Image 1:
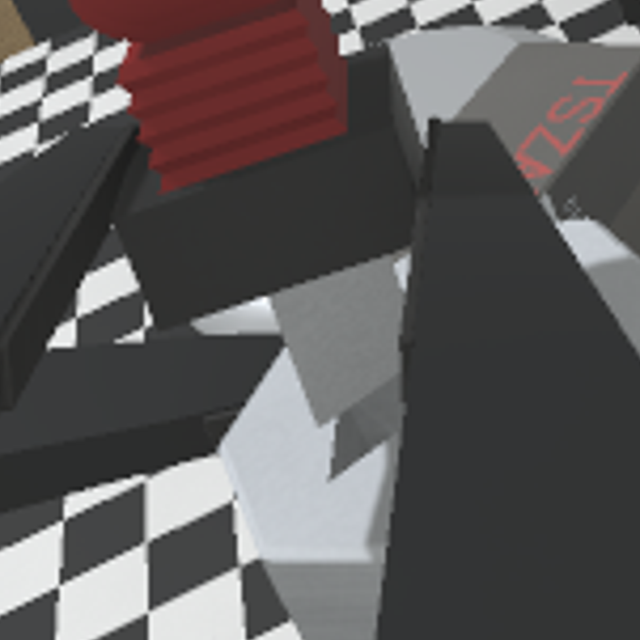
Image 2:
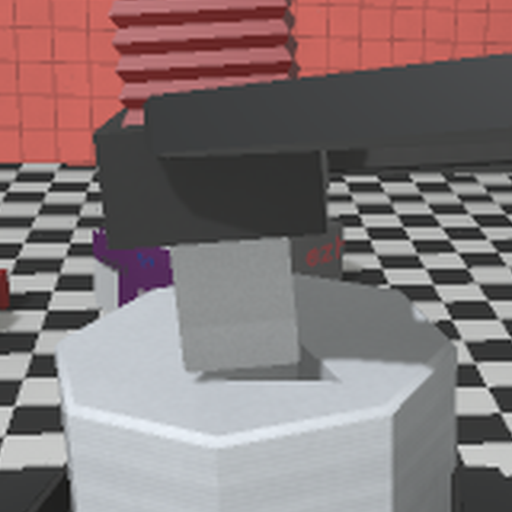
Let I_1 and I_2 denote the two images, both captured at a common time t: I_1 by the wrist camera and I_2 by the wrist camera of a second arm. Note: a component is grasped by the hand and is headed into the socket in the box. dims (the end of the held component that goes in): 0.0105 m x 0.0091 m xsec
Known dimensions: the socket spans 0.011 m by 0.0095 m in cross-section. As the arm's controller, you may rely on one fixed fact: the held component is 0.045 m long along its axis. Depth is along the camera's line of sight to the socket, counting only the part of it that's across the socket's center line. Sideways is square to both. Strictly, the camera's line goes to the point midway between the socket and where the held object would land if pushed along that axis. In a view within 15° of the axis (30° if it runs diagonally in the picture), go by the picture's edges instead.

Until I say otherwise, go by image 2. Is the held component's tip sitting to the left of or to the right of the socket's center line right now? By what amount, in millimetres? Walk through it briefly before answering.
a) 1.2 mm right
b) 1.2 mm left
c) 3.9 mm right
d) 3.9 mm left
Leading end at (245, 356), socket at (287, 366)
Gap along the axis ≈ 1.5 mm
Pushed straight in, it lands at (246, 371)
Its miss has a component of 41.6 px left
Scale that way ≈ 10.64 px/mm
Offset = 41.6 / 10.64 = 3.9 mm
Answer: d

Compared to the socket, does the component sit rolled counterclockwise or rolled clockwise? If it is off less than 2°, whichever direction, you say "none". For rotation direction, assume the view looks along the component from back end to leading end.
Counterclockwise

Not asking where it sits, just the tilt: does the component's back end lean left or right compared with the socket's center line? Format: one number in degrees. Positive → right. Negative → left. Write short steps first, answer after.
Leading end at (245, 356)
30 mm back along its center line: (211, 37)
If it were straight, that would be at (227, 39)
The difference has a component of 16.5 px left
At about 11.74 px/mm, that's 16.5 / 11.74 = 1.4 mm
Its back end leans asin(1.4 / 30) = 3° that way, so its leading end points right
Answer: -3

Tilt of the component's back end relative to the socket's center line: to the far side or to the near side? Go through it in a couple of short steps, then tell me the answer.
If it were straight, the component would be seen about 65° from end-on
It's seen about 69° from end-on
Its back end leans 69 - 65 = 4° to the far side, so its leading end points to the near side
Answer: Far side
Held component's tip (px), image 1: (355, 379)
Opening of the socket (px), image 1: (371, 421)
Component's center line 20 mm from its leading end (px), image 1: (276, 166)
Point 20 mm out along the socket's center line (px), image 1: (275, 215)
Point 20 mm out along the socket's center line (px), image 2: (279, 165)
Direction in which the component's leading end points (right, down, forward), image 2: [0.05, 0.97, 0.25]
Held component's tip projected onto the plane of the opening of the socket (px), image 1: (362, 394)

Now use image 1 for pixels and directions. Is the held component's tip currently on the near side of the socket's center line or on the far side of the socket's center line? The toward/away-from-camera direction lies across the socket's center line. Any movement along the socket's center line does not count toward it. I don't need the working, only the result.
Far side
